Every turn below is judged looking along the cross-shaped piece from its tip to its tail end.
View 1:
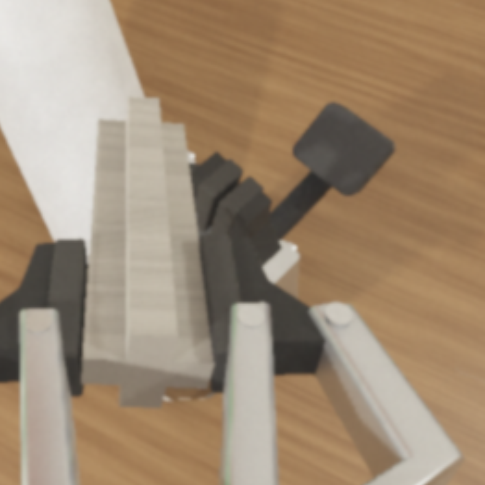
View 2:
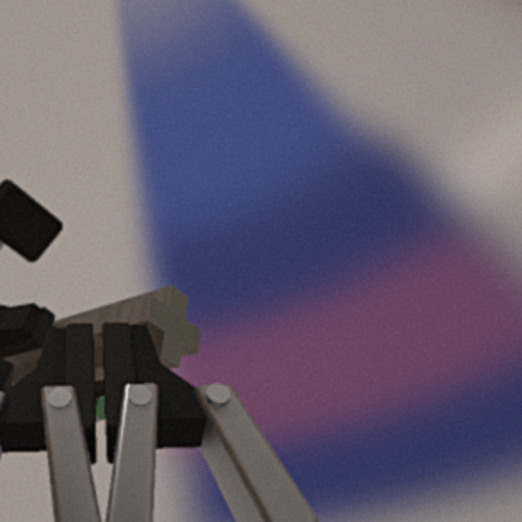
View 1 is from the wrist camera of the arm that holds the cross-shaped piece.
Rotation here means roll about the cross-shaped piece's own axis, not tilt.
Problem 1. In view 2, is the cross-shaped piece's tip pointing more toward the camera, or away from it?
toward
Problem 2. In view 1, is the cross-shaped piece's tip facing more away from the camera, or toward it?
away
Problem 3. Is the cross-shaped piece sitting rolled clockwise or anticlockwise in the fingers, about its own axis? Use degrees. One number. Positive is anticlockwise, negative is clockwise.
7
